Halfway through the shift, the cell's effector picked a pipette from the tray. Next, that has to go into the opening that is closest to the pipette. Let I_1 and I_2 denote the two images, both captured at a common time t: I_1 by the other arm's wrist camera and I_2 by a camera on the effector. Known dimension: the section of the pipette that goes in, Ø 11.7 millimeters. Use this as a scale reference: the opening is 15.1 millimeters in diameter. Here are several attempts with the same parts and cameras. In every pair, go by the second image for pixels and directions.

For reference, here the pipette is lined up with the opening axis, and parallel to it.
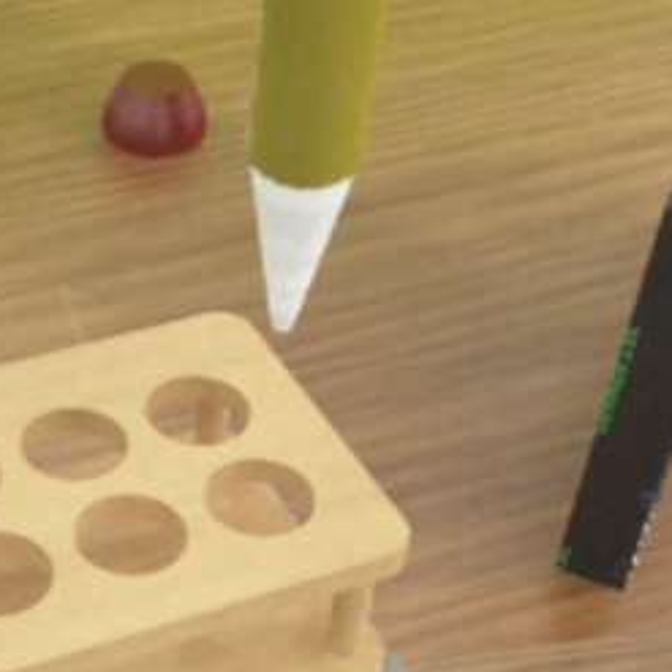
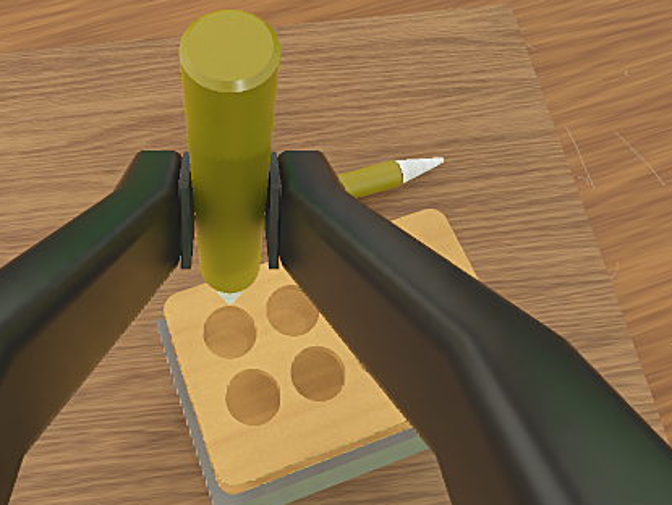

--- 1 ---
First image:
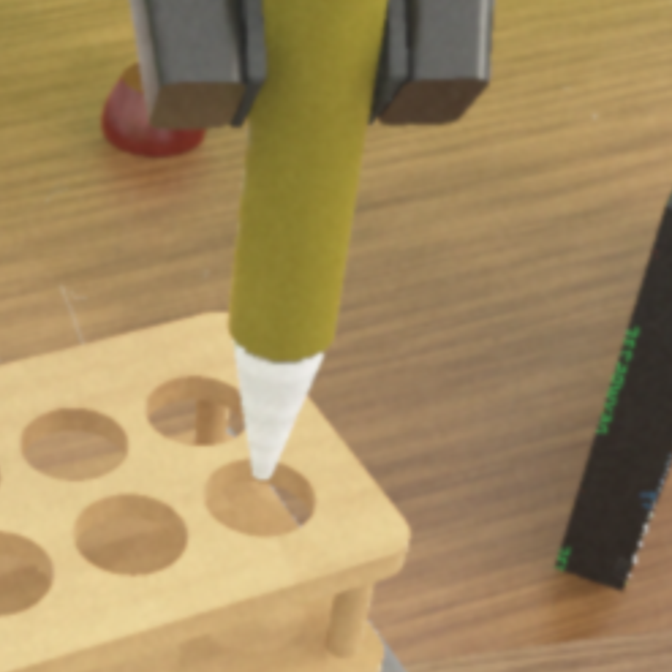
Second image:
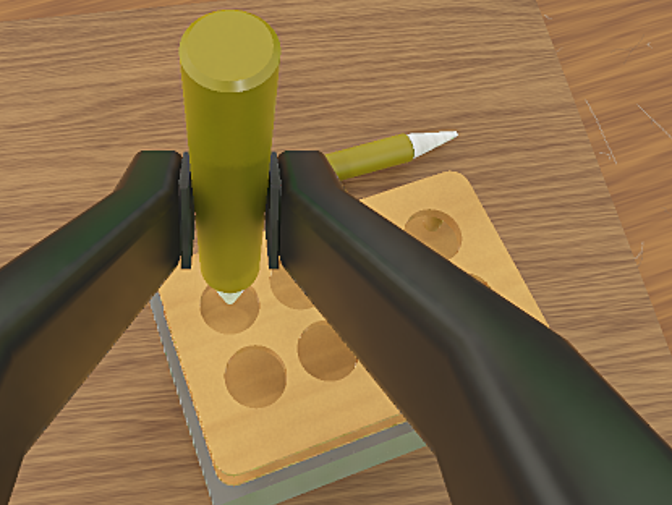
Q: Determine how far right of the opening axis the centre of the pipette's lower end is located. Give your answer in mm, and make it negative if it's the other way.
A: 0.1

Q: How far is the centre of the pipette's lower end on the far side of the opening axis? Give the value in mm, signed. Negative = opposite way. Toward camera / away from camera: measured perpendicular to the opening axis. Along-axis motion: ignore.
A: 0.0

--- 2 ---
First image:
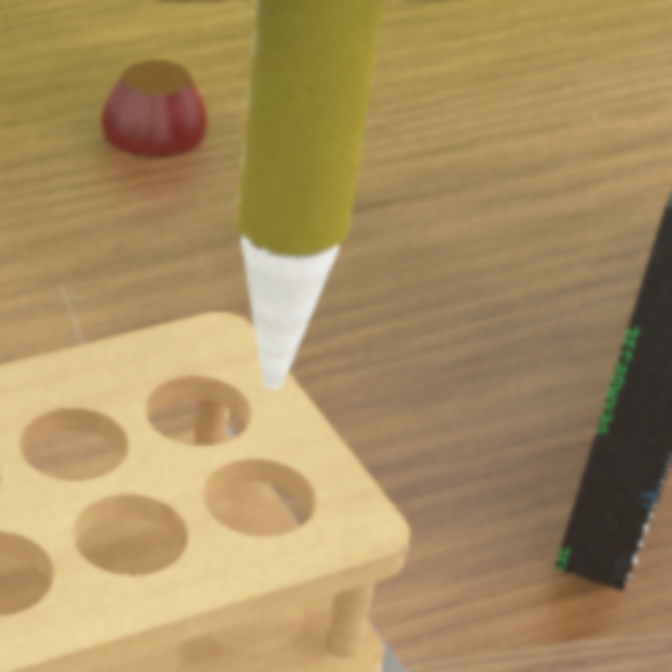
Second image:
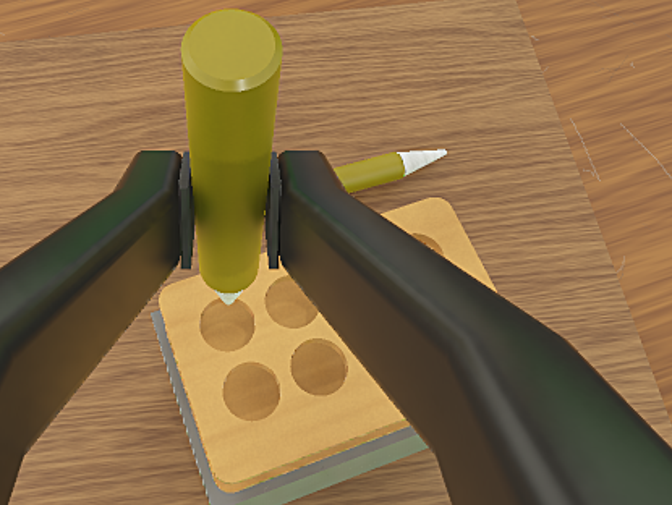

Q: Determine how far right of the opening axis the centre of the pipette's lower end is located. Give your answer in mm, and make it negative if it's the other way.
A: 0.3

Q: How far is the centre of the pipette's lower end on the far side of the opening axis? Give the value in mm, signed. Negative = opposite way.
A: 0.2

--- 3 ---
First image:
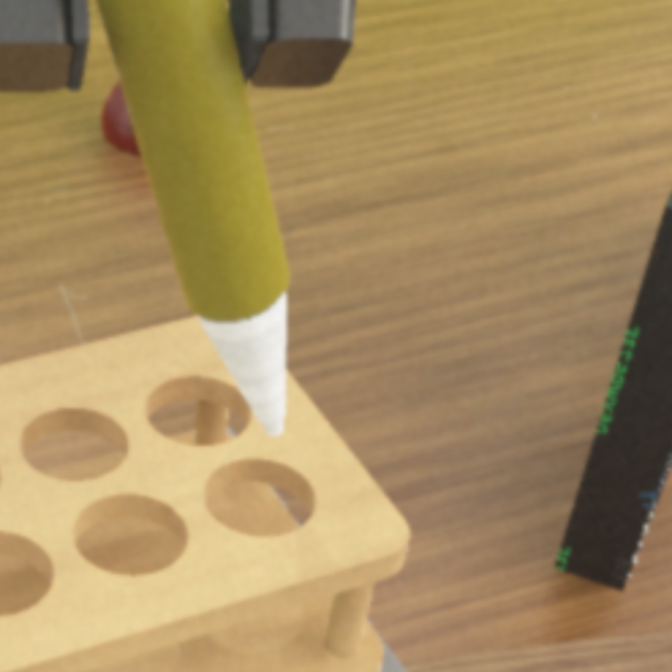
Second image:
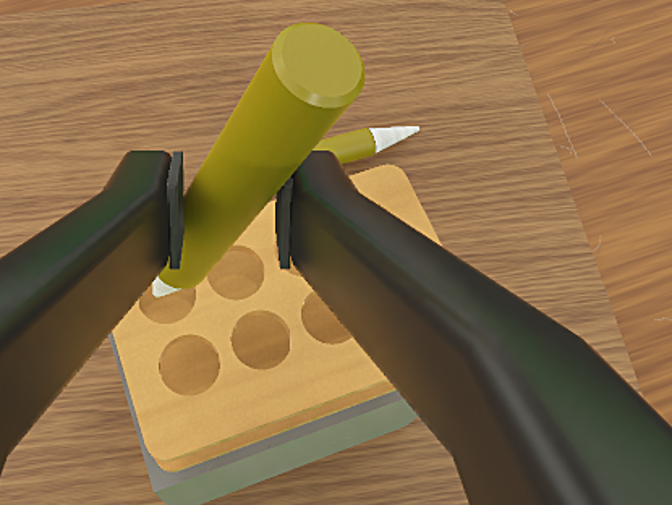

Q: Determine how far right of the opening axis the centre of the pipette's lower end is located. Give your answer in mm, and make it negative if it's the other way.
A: -2.0

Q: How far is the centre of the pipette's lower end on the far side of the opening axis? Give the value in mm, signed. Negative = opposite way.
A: -2.0
